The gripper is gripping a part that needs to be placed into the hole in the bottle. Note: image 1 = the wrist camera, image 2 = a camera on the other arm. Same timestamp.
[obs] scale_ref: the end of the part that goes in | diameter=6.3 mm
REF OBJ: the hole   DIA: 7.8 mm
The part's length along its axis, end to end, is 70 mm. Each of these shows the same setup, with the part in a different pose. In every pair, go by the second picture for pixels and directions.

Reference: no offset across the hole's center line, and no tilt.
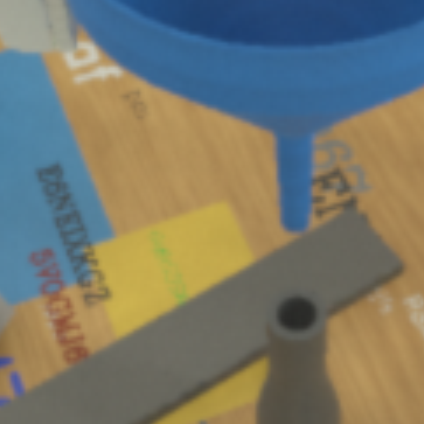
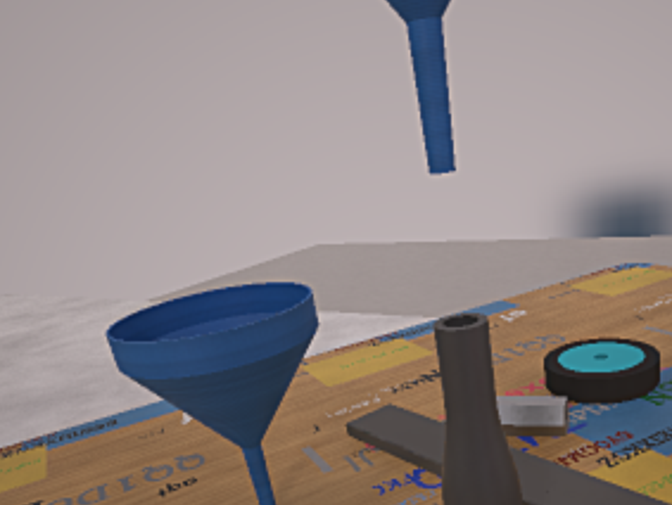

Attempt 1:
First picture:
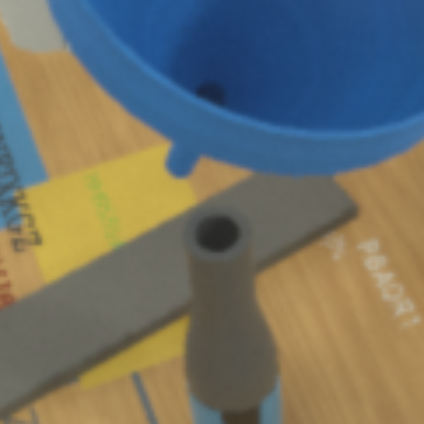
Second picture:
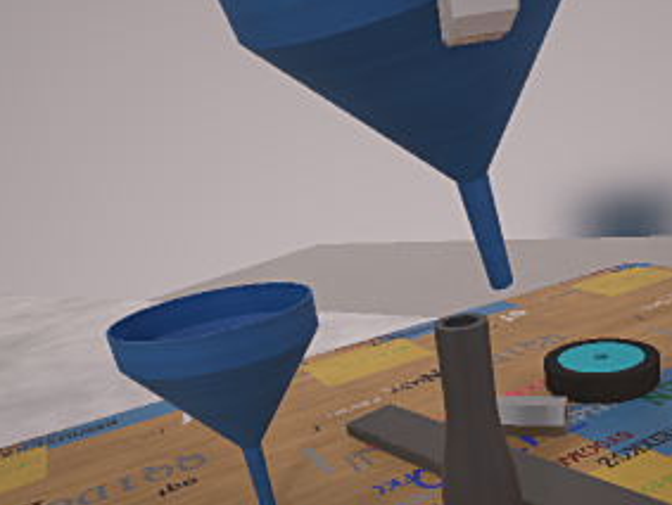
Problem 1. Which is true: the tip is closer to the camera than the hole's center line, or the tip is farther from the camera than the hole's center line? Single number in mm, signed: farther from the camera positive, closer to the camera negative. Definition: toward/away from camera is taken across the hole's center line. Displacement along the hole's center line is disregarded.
8.3
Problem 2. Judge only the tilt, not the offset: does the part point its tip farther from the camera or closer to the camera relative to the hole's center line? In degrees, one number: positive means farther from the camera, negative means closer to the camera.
19.3
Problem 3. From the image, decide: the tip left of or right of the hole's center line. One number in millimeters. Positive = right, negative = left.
9.6
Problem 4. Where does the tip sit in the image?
[501, 283]
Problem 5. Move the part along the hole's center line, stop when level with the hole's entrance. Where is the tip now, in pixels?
[503, 305]

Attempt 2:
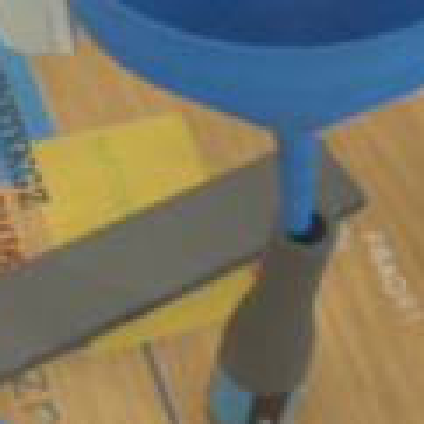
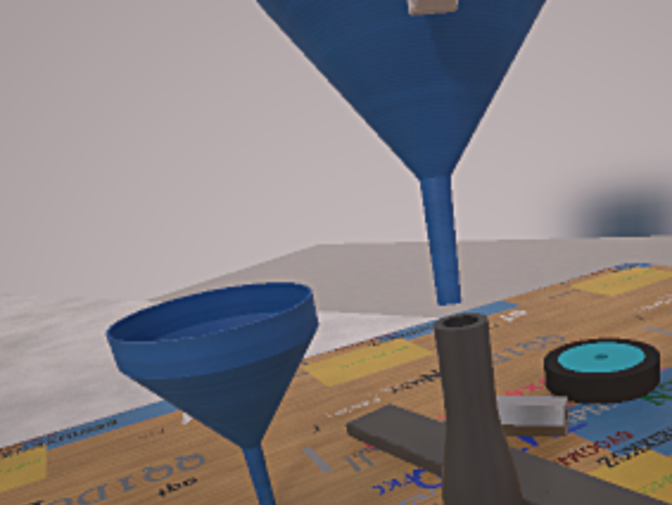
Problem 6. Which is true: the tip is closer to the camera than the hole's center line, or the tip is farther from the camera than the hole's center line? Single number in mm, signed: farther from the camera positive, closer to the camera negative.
2.1
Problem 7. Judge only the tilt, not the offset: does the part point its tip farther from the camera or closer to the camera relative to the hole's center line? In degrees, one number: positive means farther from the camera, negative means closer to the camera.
-10.4
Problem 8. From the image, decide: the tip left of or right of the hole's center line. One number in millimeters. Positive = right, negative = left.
-1.8
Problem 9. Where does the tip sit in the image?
[449, 303]
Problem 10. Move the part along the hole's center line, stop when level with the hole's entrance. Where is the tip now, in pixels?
[451, 319]

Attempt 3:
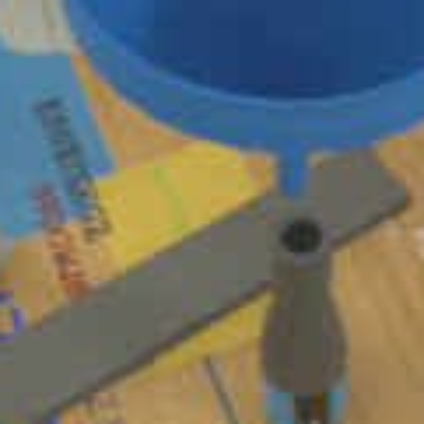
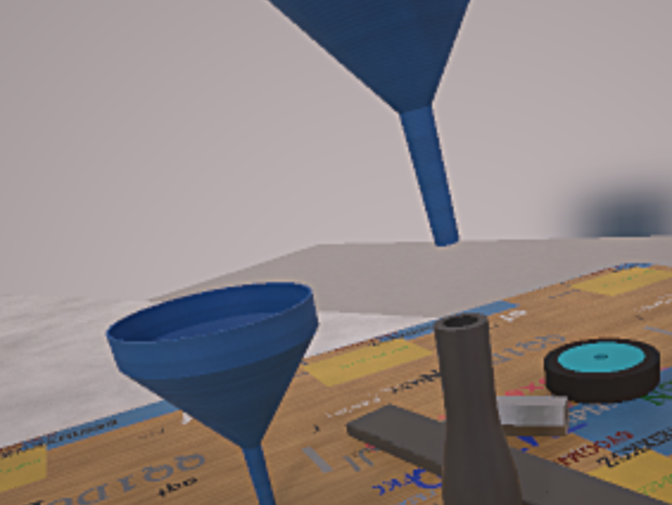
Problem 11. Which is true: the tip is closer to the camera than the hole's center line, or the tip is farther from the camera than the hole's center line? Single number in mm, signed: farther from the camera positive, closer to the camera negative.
1.3
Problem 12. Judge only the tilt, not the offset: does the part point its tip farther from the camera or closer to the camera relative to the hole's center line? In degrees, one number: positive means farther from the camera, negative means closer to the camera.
2.0
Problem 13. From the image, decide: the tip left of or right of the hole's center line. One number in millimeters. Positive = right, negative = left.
-0.7
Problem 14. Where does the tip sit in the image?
[447, 242]
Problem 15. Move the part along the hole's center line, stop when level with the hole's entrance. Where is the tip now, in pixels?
[457, 319]
